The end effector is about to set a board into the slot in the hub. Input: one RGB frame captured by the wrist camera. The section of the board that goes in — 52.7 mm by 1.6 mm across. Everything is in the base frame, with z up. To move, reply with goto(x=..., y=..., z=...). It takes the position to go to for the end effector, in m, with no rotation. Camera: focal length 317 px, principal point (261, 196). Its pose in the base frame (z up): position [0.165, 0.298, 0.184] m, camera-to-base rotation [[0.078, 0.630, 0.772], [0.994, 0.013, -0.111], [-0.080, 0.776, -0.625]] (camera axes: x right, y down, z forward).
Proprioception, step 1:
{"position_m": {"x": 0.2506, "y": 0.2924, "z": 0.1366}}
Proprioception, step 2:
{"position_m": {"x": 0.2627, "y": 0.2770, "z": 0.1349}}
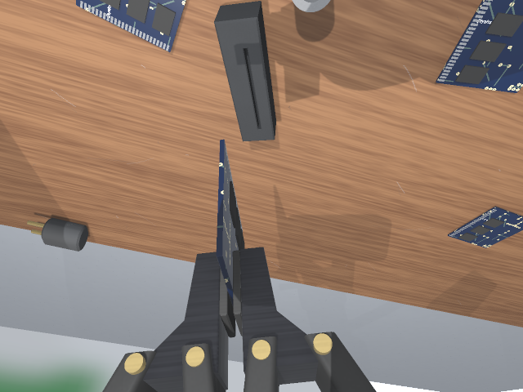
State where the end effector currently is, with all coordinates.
{"x": 0.2627, "y": 0.2770, "z": 0.1349}
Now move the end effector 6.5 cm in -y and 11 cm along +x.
goto(x=0.3727, y=0.2120, z=0.1349)
